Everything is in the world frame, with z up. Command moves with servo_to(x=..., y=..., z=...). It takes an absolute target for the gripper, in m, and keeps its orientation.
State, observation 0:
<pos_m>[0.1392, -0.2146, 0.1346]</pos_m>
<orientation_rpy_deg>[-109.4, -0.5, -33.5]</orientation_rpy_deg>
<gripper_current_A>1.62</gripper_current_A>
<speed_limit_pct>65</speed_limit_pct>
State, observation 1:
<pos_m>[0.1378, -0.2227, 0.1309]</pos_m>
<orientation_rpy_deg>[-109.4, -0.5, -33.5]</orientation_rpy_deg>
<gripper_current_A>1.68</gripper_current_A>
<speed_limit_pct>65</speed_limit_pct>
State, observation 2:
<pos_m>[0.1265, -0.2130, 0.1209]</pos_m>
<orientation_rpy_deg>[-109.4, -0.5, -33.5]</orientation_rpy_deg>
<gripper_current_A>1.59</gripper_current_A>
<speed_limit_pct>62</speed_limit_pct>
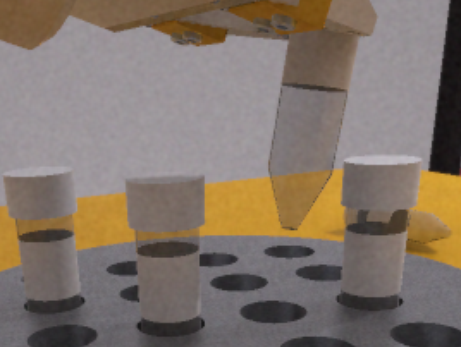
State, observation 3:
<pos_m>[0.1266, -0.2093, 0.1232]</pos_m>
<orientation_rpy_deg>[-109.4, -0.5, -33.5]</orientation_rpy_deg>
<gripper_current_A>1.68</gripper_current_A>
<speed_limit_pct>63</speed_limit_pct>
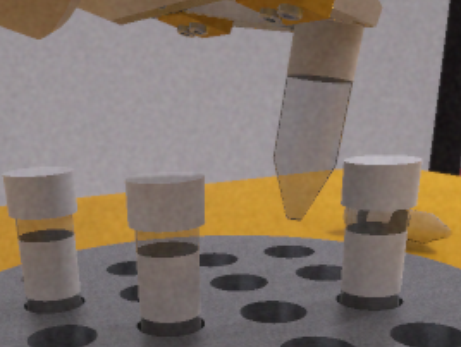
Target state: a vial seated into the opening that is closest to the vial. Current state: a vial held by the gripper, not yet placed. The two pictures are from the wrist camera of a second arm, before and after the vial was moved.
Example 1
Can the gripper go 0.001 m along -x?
servo_to(x=0.1256, y=-0.2093, z=0.1232)
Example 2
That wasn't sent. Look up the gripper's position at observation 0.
[0.1392, -0.2146, 0.1346]
